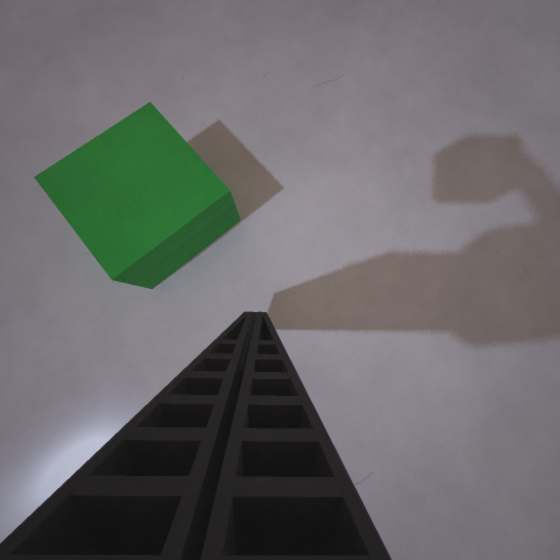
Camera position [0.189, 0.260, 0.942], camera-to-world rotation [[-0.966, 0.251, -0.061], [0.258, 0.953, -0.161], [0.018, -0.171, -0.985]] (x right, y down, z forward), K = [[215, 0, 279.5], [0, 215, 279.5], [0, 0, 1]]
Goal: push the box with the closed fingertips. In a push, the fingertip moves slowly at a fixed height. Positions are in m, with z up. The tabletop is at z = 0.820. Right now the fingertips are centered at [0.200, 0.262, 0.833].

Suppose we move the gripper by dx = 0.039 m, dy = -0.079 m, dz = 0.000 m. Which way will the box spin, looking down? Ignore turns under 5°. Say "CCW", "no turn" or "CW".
no turn

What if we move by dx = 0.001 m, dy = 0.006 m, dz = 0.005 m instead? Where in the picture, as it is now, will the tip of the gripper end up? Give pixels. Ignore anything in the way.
[255, 339]

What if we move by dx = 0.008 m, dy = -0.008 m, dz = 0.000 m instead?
[237, 315]
